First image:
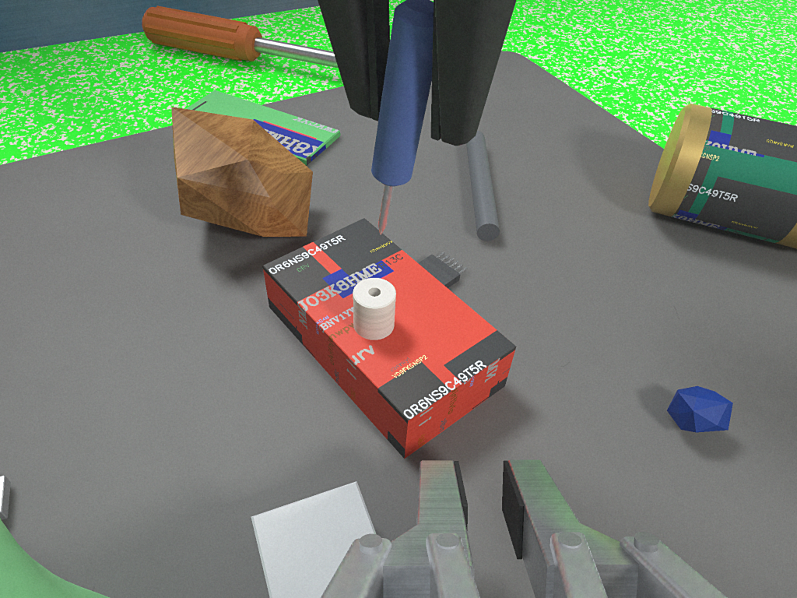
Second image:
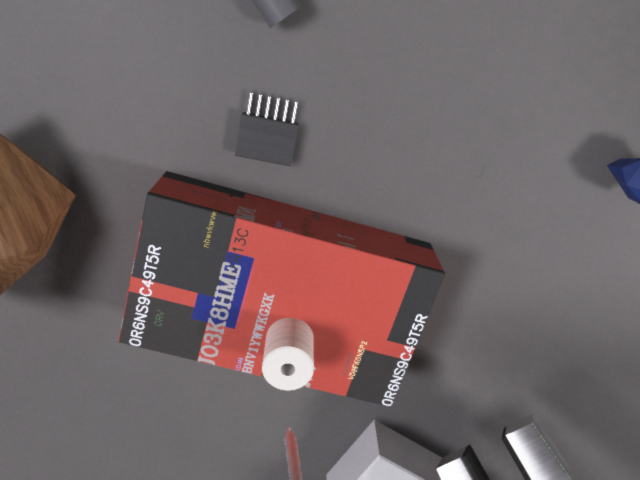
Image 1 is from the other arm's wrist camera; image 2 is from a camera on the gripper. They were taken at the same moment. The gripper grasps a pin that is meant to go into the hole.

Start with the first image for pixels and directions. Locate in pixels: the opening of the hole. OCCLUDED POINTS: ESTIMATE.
(374,292)
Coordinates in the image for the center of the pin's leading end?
(380,234)
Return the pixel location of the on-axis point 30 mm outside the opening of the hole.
(376,217)
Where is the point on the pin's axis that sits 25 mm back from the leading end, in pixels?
(392,165)
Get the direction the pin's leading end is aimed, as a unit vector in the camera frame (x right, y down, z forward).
[-0.14, 0.63, 0.76]
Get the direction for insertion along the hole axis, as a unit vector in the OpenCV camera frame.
[-0.04, 0.69, 0.72]
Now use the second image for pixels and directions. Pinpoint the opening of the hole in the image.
(287,369)
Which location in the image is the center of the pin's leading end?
(288,427)
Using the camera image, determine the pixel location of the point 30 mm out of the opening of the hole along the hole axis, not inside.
(282,449)
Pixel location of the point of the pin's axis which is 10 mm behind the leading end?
(293,458)
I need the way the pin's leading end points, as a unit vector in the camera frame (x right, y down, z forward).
[-0.14, -0.37, 0.92]
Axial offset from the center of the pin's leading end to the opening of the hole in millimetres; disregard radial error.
23.9 mm
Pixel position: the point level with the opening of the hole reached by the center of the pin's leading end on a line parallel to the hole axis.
(292,366)
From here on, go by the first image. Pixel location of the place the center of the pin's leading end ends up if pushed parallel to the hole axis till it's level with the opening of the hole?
(379,292)
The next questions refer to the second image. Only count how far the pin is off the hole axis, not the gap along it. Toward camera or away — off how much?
0.9 mm toward the camera.
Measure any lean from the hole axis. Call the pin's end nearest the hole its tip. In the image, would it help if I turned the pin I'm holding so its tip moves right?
Yes
